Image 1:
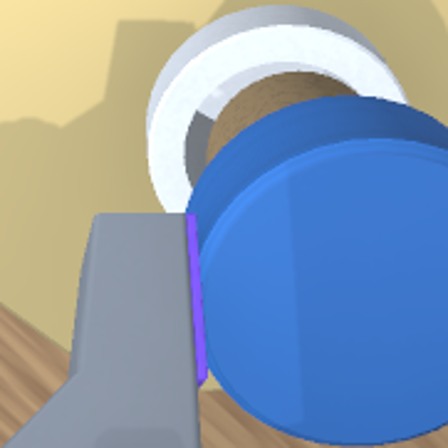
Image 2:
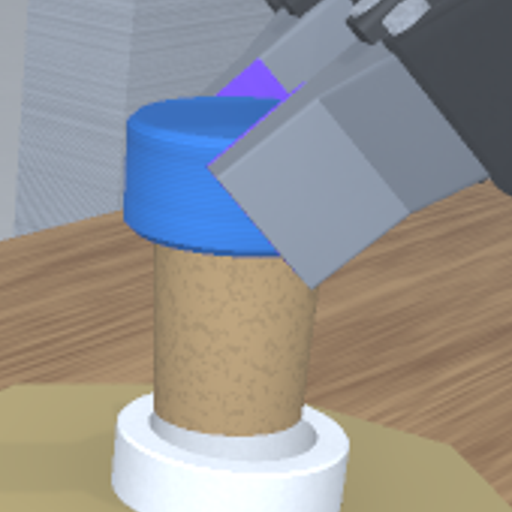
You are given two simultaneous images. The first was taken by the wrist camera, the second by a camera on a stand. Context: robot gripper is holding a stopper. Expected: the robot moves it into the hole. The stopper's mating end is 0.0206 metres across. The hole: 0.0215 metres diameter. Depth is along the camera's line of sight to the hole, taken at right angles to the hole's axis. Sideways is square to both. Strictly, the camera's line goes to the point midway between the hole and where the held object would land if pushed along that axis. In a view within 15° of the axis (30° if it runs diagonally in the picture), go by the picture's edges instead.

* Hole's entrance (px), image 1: [280, 152]
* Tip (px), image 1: [292, 152]
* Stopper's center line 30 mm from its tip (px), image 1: [348, 266]
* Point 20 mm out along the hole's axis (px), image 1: [304, 228]
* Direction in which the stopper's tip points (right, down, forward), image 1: [0.09, -0.35, 0.93]
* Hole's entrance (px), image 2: [232, 427]
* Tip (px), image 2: [227, 409]
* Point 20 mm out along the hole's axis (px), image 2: [250, 278]
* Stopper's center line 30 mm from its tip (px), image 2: [242, 178]
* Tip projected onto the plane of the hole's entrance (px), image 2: [225, 424]
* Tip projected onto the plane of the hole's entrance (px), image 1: [290, 146]
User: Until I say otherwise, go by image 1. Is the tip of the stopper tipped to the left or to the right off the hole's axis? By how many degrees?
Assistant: Left, 2.4°
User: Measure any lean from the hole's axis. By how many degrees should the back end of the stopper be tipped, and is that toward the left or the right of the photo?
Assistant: 2.4°, toward the left.
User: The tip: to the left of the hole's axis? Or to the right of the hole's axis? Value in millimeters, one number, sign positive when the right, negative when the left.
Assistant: 1.3
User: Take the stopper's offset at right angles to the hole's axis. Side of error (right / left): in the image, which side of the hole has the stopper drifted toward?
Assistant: Right
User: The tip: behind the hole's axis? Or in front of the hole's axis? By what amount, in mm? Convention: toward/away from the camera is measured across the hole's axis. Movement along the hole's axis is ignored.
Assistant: In front, 0.3 mm
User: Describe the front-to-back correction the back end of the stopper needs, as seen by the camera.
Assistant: Leaning away from the camera
